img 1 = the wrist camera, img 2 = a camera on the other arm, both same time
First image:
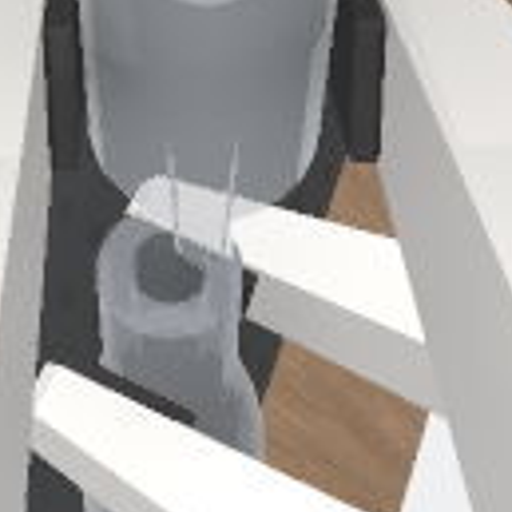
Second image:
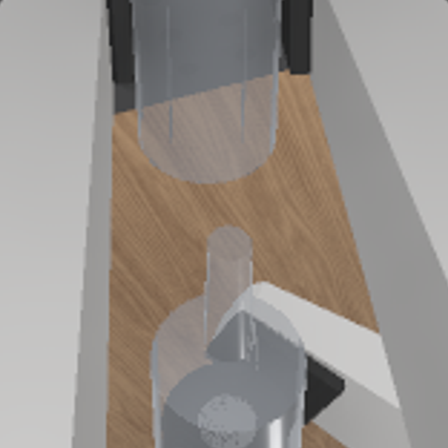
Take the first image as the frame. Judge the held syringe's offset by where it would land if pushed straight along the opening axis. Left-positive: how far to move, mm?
2.6 mm
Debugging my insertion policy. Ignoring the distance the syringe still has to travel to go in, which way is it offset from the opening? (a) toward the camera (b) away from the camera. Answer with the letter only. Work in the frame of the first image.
a
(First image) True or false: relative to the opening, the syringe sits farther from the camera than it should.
False
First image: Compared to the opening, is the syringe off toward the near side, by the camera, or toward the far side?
Toward the near side, 3.2 mm.
